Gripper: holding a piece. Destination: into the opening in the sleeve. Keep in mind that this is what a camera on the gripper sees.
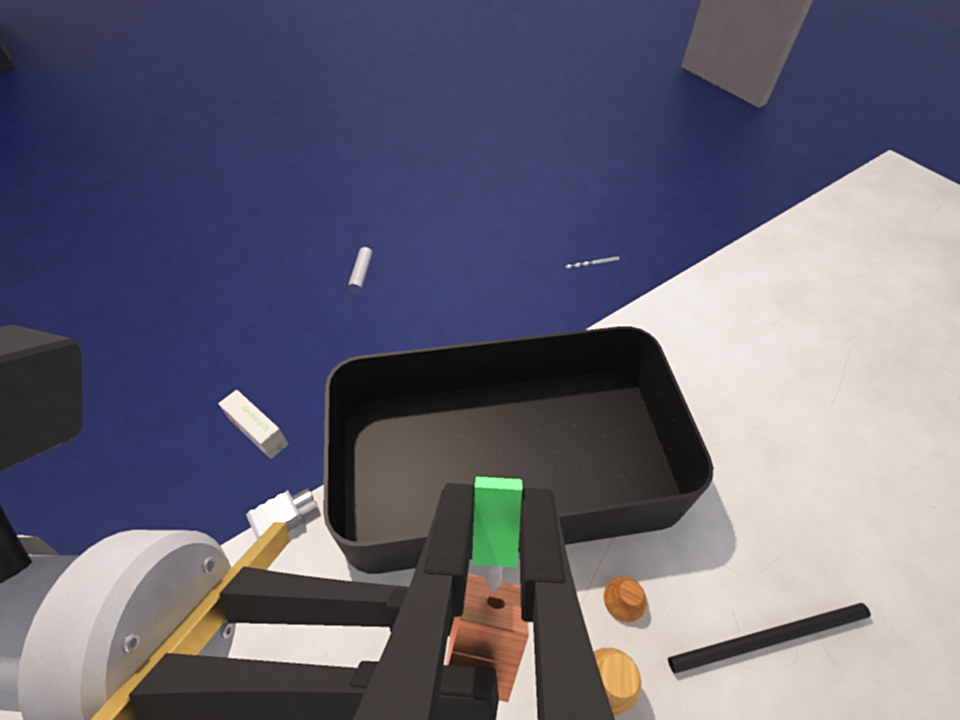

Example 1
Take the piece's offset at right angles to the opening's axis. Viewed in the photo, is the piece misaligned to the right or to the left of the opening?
Left

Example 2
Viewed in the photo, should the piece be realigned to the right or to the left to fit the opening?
Right

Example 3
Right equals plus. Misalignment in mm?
-1.6 mm

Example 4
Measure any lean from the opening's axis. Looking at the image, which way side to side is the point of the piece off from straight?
Right

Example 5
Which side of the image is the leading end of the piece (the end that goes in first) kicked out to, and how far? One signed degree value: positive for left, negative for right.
-11°

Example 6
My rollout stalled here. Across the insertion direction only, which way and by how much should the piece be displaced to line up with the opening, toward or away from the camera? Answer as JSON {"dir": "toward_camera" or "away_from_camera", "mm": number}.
{"dir": "toward_camera", "mm": 2.3}

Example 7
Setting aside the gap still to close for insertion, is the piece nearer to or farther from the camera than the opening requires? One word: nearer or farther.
farther
